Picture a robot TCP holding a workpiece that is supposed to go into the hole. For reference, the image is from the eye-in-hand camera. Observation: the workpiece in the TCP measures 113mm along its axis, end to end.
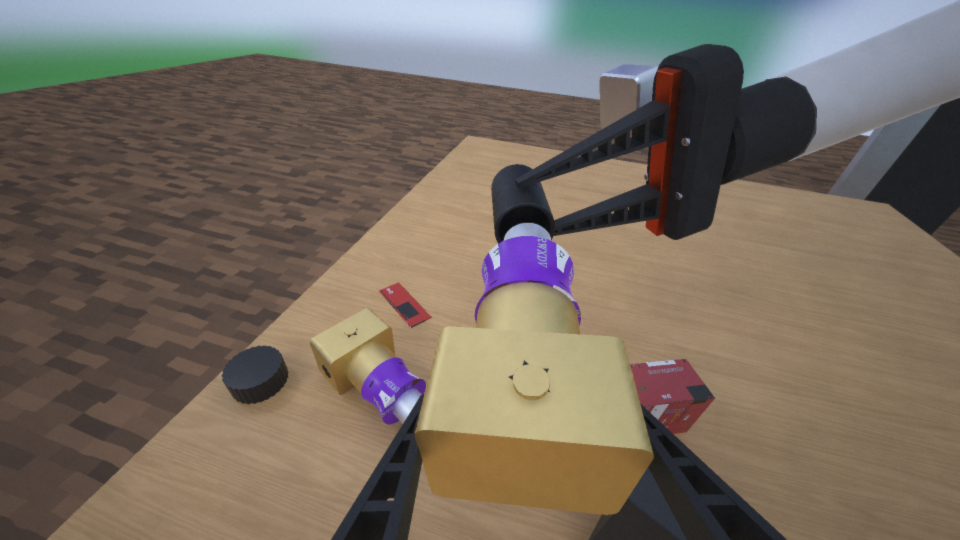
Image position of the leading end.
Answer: (527,241)

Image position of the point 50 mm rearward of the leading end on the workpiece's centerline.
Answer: (526,311)

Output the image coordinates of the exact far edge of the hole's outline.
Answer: (529,251)

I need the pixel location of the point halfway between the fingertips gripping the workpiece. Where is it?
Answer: (523,399)

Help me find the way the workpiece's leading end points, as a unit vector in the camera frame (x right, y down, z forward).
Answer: [0.10, -0.64, 0.76]

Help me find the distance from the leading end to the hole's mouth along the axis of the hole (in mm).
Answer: 11.0 mm

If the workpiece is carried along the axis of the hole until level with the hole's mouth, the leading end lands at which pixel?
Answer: (524,231)

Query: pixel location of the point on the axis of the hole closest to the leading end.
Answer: (527,241)

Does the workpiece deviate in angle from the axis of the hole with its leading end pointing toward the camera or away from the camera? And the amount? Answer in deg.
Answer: Toward, 1°

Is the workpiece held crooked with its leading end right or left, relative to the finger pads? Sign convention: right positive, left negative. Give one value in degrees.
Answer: 6

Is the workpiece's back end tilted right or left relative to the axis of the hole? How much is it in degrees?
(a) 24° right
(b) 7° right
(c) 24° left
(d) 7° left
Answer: d

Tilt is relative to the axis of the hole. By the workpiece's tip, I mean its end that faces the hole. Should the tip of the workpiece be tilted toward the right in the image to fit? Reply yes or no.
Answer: no
